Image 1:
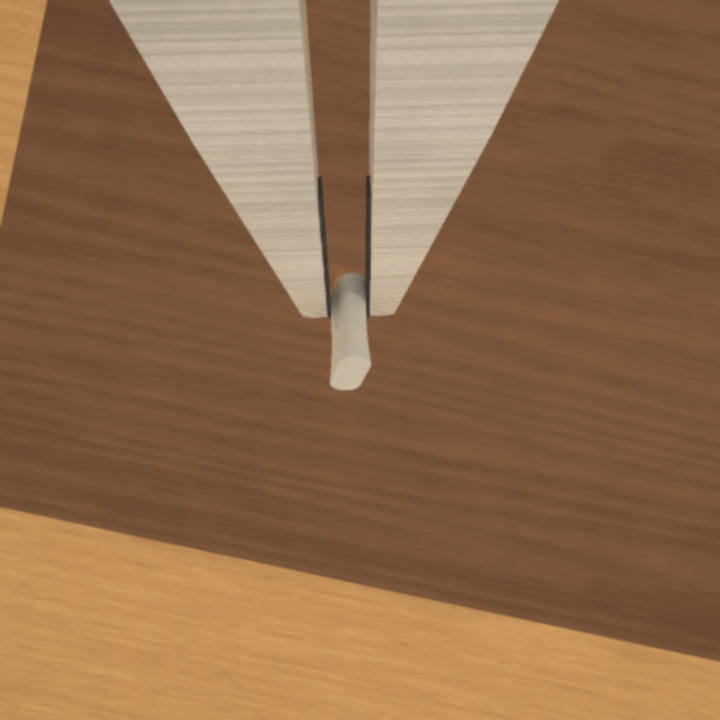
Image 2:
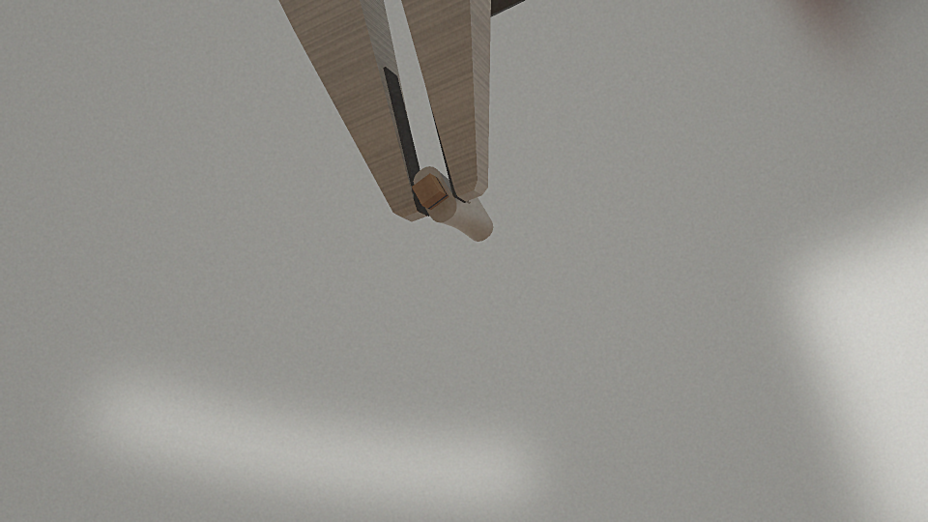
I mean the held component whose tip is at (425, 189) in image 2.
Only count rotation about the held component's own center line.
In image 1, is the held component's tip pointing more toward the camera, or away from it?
Away

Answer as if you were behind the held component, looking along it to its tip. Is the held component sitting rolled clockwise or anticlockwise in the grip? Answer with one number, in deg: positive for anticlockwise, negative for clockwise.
-16

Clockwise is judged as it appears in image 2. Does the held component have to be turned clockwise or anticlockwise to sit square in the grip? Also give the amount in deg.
16° clockwise
